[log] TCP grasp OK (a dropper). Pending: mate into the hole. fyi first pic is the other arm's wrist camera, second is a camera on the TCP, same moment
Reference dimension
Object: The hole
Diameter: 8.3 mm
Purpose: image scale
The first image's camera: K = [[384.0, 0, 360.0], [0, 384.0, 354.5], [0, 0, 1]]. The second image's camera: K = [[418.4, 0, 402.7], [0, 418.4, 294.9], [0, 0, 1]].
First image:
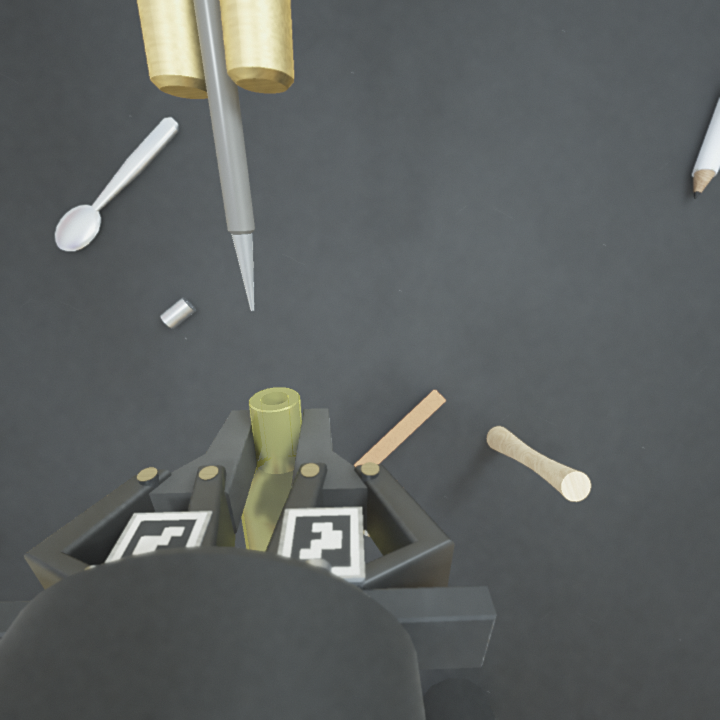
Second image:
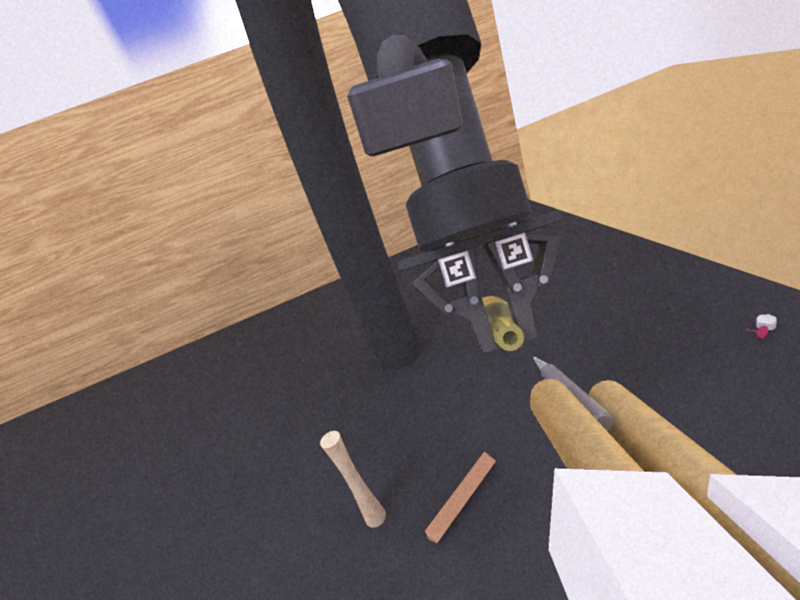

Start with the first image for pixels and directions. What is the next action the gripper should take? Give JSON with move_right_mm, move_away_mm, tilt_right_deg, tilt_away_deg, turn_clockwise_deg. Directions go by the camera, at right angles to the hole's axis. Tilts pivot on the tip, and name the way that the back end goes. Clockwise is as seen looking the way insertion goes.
{"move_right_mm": 3.5, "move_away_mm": -6.4, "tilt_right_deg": 1, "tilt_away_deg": 1, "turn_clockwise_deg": 0}
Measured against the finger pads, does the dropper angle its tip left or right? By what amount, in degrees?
Right, 1 deg
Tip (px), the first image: [252, 310]
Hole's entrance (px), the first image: [274, 398]
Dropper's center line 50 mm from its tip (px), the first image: [224, 106]
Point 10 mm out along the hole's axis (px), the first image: [271, 367]
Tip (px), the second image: [534, 358]
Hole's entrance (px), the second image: [510, 338]
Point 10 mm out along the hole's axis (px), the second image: [514, 342]
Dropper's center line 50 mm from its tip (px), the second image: [572, 393]
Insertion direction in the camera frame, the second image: [0.04, -0.14, 0.99]
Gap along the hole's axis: 25.9 mm
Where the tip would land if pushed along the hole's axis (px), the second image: [521, 344]
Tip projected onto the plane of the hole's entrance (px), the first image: [261, 390]
